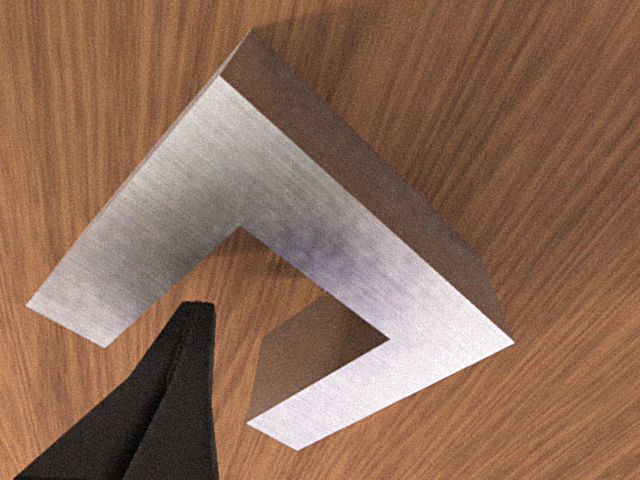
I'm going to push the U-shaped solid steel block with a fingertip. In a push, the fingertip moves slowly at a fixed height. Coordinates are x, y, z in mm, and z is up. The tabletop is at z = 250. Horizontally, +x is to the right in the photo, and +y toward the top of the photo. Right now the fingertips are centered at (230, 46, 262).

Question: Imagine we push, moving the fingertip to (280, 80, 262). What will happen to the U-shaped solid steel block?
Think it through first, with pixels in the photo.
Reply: The push goes from (199, 307) to (383, 213).
In the photo, it goes mostly right.
The center of mass is at (295, 265). Projected to the push's height, it's at (296, 255).
The push's line passes through the center of mass.
Pushing right, through the center of mass, slides it with almost no turn.
Answer: It slides along with almost no turn.

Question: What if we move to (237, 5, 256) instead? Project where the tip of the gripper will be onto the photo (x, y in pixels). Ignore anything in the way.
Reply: (243, 376)
